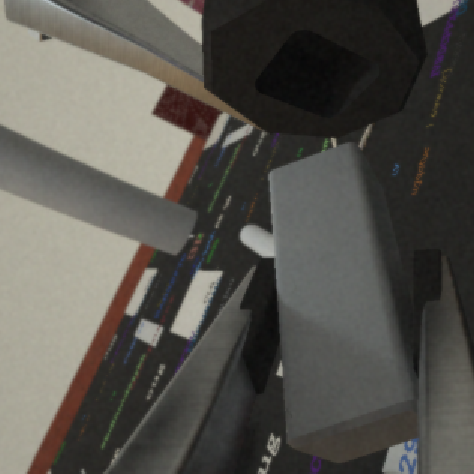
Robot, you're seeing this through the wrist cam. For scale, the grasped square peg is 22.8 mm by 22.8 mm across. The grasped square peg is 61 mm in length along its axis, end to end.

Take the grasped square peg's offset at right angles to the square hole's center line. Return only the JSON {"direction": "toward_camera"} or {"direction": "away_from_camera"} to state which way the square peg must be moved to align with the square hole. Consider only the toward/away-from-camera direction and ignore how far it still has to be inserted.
{"direction": "toward_camera"}
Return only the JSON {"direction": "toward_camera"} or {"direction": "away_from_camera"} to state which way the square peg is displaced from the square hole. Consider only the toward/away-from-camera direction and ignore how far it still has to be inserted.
{"direction": "away_from_camera"}
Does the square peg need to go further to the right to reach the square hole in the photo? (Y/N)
N
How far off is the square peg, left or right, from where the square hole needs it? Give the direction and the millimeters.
1.7 mm right
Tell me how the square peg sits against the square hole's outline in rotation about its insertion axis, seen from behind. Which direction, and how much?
Clockwise, 36 degrees
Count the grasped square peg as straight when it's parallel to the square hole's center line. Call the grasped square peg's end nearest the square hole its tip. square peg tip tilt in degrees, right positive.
-5
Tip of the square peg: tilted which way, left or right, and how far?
5° to the left
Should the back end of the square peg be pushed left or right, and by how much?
Left, 5°
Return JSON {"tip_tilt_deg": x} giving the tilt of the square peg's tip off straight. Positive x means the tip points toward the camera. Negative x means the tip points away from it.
{"tip_tilt_deg": -8}
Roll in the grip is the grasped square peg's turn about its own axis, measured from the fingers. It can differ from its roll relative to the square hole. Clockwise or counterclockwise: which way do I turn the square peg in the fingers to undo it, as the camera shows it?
clockwise
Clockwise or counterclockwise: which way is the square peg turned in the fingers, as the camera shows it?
counterclockwise
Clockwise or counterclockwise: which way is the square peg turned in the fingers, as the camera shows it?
counterclockwise
